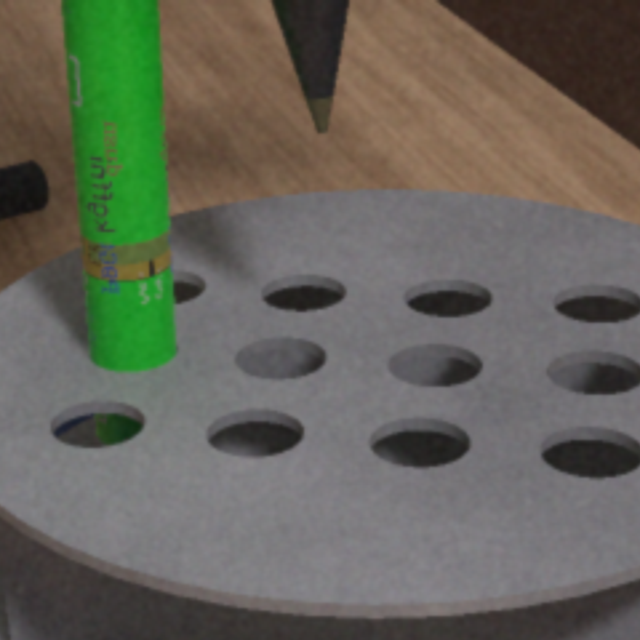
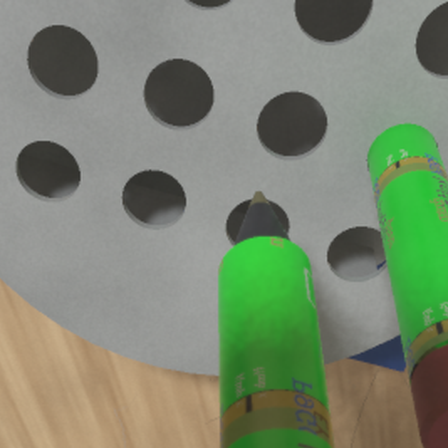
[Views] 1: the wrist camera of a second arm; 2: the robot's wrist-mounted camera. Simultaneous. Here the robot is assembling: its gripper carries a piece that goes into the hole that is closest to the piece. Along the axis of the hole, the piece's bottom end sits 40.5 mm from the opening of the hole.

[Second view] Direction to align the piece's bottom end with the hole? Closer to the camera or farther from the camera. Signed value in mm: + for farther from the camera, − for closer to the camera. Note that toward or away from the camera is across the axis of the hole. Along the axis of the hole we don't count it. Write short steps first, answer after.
The second view: leading end at (258, 194), hole at (292, 127)
The first view: leading end at (322, 132), hole at (280, 358)
Let g be the gap along the axis, d the offset away from the second view's camera, and s the offset to the right in the second view
s ≈ -6.5 mm
In the second view it looks 11.1 mm out along the axis: 0.37 g + 0.93 d + 0.04 s = 11.1
In the first view it looks 34.7 mm out along the axis: 0.89 g + 0.45 d - 0.06 s = 34.7
Solving: g = 40.5 mm, d = -3.9 mm
Final answer: 3.9
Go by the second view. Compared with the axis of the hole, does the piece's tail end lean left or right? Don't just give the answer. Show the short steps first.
Leading end at (258, 194)
50 mm back along its center line: (273, 401)
If it were straight, that would be at (250, 363)
The difference has a component of 22.9 px right
At about 7.32 px/mm, that's 22.9 / 7.32 = 3.1 mm
Its tail end leans asin(3.1 / 50) = 4° that way, so its leading end points left
Final answer: Right
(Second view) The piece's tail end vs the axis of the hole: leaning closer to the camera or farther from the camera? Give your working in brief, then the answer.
Leading end at (258, 194)
50 mm back along its center line: (273, 401)
If it were straight, that would be at (250, 363)
The difference has a component of 40.8 px farther from the camera
At about 5.64 px/mm, that's 40.8 / 5.64 = 7.2 mm
Its tail end leans asin(7.2 / 50) = 8° that way, so its leading end points closer to the camera
Final answer: Farther
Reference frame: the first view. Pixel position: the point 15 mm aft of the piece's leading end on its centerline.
(314, 33)
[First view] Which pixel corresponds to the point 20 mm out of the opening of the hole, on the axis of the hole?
(279, 248)
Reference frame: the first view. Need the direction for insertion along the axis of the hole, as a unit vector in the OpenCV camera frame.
[0.08, 0.82, 0.57]
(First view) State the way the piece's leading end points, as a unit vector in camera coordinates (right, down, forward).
[0.15, 0.88, 0.45]
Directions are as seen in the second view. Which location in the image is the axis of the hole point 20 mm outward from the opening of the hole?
(292, 165)
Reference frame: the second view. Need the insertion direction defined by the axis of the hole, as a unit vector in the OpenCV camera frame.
[0.09, -0.65, 0.75]
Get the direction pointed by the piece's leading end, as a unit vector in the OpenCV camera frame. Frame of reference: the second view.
[0.02, -0.75, 0.66]
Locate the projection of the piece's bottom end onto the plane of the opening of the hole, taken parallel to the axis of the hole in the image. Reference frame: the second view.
(262, 110)
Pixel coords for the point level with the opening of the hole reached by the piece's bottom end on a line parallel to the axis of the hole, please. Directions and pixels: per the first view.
(322, 364)
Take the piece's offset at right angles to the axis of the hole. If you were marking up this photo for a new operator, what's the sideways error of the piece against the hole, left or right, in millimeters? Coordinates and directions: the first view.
Right, 7.0 mm
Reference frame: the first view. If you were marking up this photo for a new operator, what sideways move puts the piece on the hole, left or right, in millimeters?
Left, 7.0 mm
